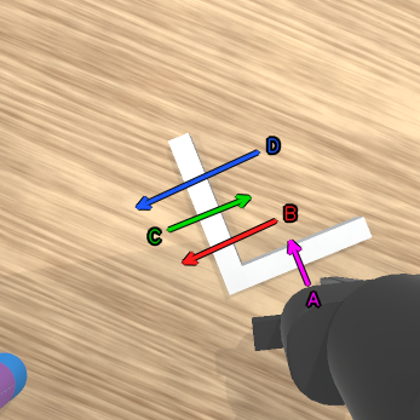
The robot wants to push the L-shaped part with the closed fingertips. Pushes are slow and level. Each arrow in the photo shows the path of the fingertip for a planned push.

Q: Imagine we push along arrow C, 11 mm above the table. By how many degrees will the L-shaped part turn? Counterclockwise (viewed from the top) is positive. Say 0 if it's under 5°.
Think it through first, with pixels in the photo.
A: The push goes from (169, 229) to (248, 197).
In the photo, it goes mostly right.
The center of mass is at (252, 229).
The push's line passes above the center of mass.
Pushing right, above the center of mass, turns it clockwise.
Answer: -24
